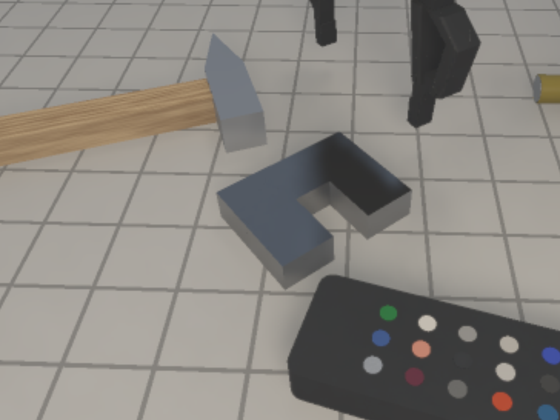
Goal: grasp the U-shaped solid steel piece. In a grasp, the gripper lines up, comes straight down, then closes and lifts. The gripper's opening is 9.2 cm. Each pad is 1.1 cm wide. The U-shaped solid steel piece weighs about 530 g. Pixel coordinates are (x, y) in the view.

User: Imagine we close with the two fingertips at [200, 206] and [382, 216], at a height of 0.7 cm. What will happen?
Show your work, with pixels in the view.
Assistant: Way in: a finger hits the U-shaped solid steel piece at [383, 207].
Answer: A finger hits the U-shaped solid steel piece on the way in.
